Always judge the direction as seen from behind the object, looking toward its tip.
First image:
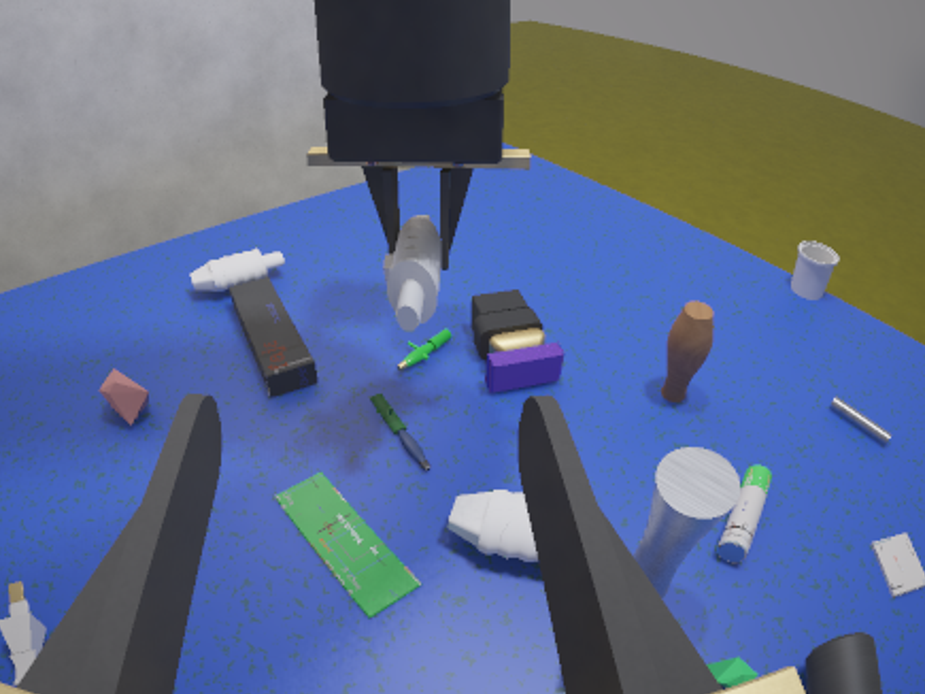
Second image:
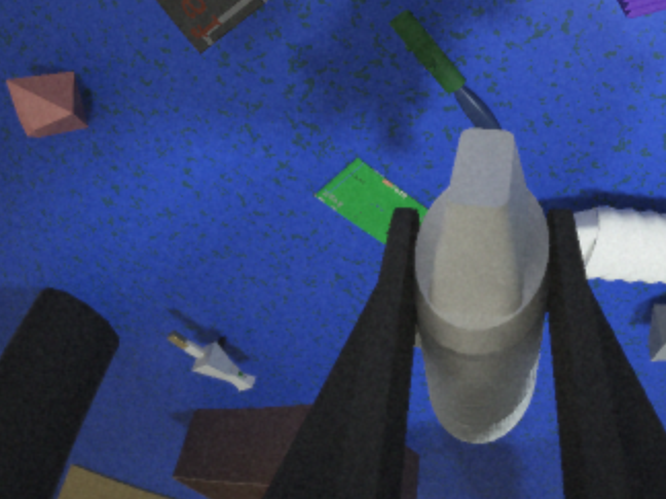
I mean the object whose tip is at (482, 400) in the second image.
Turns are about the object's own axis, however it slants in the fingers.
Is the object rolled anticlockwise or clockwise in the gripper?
clockwise
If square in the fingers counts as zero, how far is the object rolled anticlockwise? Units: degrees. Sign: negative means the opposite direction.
-6
